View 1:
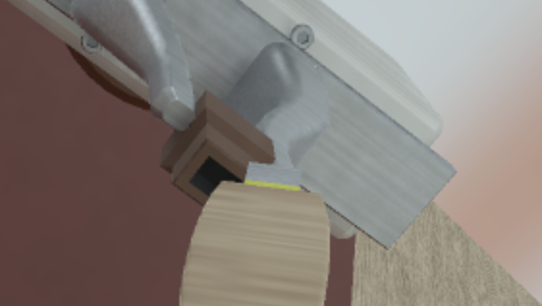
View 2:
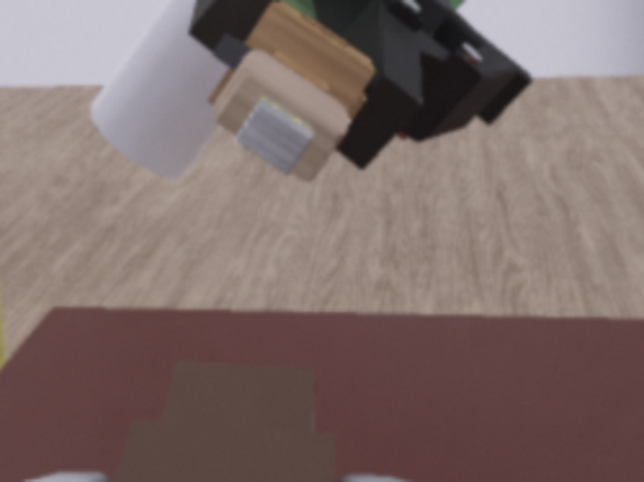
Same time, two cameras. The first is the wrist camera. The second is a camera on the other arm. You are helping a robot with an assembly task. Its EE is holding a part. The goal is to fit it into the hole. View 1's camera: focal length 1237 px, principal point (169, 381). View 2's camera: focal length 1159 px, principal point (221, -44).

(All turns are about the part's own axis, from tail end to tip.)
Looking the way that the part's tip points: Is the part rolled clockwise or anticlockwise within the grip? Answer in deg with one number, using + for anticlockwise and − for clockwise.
-5
